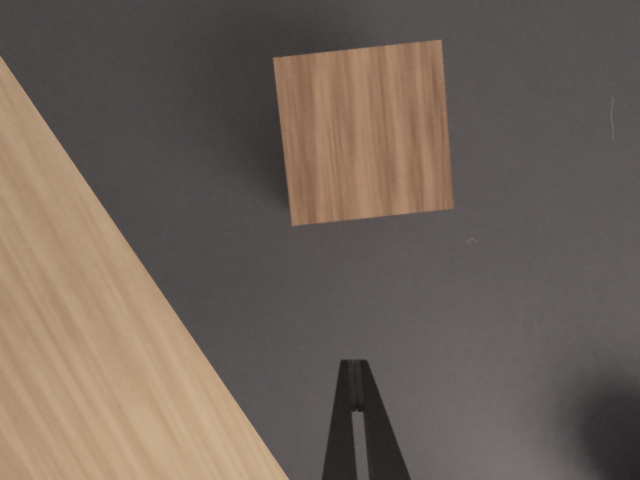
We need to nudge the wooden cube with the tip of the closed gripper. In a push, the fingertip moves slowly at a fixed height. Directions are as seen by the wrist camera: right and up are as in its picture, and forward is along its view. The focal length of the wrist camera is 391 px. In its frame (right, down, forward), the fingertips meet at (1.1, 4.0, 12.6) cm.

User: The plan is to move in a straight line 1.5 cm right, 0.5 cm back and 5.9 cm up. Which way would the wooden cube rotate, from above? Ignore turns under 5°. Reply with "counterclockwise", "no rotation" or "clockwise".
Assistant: counterclockwise

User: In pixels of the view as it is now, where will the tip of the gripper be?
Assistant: (403, 176)

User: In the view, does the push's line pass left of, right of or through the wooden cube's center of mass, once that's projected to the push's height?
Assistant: Right of it

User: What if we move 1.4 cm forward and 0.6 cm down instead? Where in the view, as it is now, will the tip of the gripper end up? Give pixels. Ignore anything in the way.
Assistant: (349, 367)

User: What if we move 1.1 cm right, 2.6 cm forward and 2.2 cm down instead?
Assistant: (375, 398)

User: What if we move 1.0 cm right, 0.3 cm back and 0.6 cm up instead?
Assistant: (387, 346)
